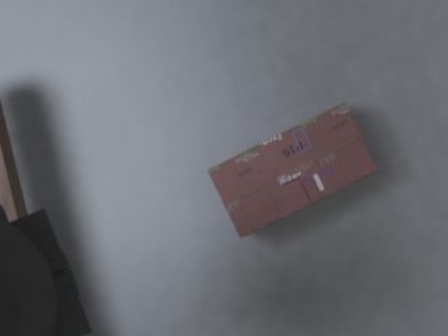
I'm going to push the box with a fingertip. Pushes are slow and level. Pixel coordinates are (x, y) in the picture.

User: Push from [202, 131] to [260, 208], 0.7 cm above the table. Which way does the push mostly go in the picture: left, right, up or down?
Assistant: down

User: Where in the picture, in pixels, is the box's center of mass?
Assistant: [295, 170]

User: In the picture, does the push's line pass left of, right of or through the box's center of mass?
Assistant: Left of it

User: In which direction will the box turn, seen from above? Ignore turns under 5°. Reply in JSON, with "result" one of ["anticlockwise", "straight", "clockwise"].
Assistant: {"result": "anticlockwise"}
